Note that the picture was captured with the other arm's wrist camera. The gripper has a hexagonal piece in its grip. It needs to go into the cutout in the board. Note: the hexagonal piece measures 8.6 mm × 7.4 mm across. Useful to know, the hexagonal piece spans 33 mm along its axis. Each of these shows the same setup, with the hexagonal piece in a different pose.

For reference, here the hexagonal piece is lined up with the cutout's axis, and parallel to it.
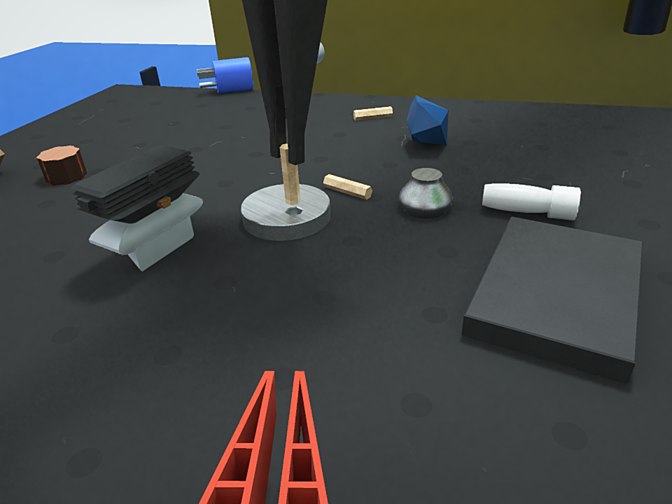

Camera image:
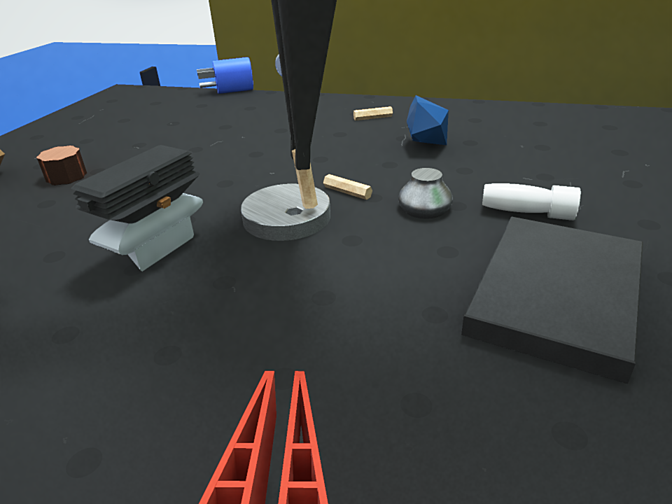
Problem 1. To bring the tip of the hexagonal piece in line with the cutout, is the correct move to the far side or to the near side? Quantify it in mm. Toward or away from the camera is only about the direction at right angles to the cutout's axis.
far side, 0.9 mm
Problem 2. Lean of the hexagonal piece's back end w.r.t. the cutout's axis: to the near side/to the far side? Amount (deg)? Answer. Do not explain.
far side, 3°
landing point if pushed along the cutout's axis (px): [310, 210]

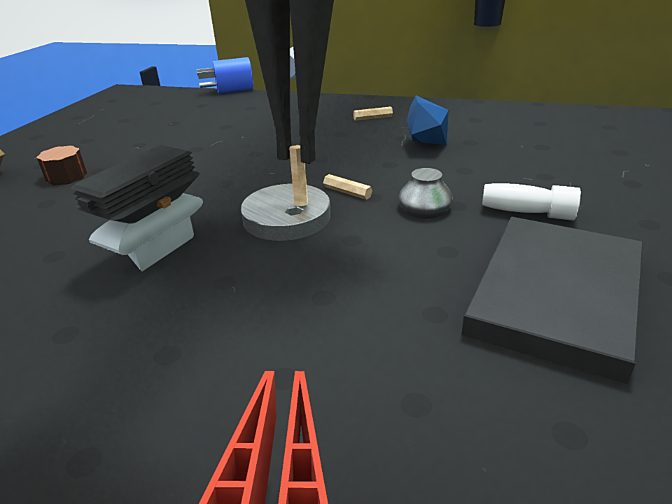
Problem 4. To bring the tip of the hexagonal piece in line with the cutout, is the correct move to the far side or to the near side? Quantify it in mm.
near side, 5.3 mm
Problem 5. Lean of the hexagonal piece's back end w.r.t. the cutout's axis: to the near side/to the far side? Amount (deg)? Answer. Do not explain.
far side, 8°
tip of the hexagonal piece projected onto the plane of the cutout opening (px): [301, 205]

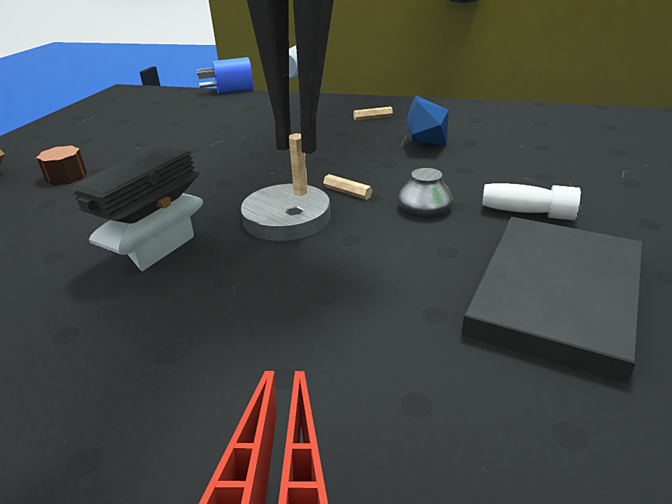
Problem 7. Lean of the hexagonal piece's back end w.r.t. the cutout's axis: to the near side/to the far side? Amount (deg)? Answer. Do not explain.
near side, 3°
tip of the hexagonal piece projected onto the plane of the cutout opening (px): [302, 210]

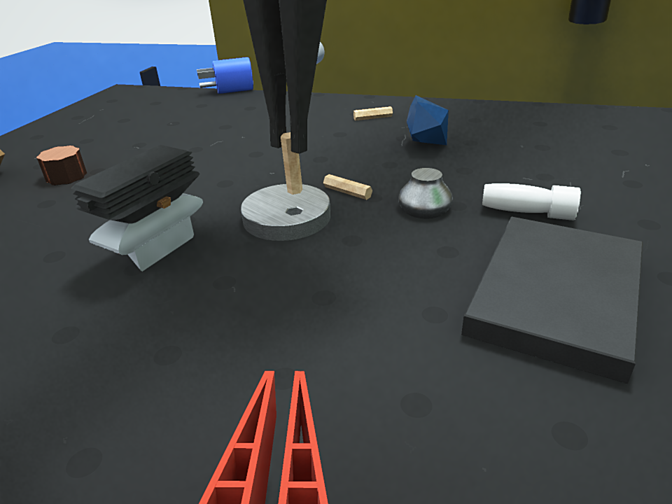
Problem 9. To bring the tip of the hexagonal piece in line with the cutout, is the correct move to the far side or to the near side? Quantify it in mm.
near side, 1.6 mm
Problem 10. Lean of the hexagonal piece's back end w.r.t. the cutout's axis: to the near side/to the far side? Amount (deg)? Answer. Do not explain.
near side, 3°
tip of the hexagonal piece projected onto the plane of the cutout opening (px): [296, 209]

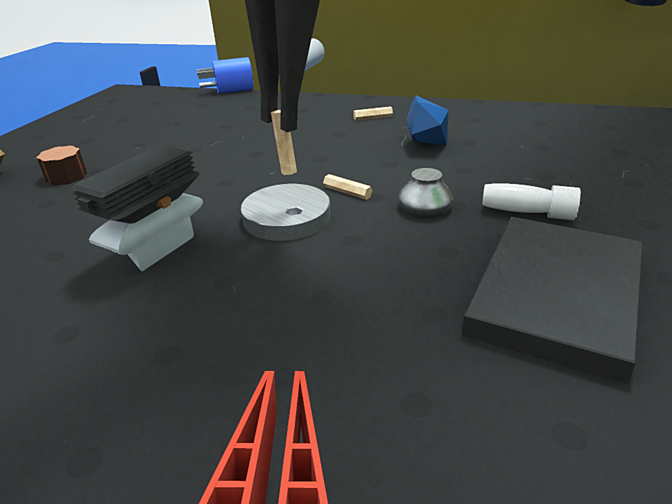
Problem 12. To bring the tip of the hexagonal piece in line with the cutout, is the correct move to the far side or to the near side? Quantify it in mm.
near side, 1.4 mm
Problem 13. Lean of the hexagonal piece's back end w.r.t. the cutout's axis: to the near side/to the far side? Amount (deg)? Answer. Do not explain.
far side, 8°
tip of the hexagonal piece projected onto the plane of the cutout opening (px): [293, 209]

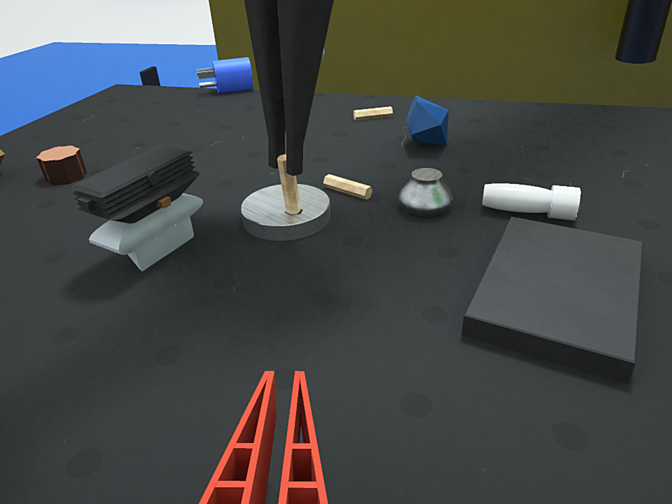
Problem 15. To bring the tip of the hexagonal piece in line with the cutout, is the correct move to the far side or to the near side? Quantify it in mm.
far side, 0.2 mm
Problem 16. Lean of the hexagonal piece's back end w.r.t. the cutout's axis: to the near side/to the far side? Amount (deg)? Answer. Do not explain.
near side, 2°
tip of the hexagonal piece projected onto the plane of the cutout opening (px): [293, 211]

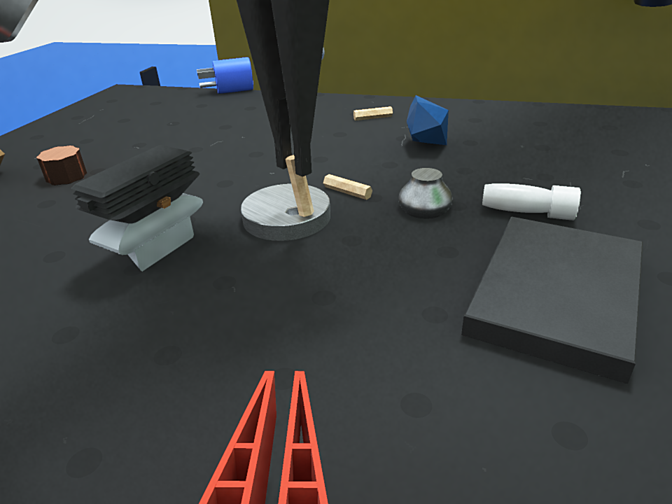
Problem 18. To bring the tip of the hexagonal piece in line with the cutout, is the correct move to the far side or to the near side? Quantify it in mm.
far side, 5.9 mm
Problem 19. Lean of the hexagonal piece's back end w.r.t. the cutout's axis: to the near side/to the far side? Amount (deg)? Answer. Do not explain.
far side, 6°
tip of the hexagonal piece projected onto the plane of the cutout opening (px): [306, 214]
